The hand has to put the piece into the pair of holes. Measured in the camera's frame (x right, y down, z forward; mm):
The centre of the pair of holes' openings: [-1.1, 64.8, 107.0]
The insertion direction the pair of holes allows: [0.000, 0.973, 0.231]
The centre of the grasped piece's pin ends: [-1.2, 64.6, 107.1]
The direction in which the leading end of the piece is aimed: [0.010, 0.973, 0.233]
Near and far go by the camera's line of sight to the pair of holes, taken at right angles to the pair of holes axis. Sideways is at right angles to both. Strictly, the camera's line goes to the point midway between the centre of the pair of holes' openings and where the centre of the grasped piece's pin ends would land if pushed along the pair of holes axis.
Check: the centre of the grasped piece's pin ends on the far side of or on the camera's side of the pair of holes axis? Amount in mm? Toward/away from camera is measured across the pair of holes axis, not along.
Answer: far side, 0.1 mm
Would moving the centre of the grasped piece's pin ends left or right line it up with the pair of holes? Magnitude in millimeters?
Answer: right, 0.2 mm
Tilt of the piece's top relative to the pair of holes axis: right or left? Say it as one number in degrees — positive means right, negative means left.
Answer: -1
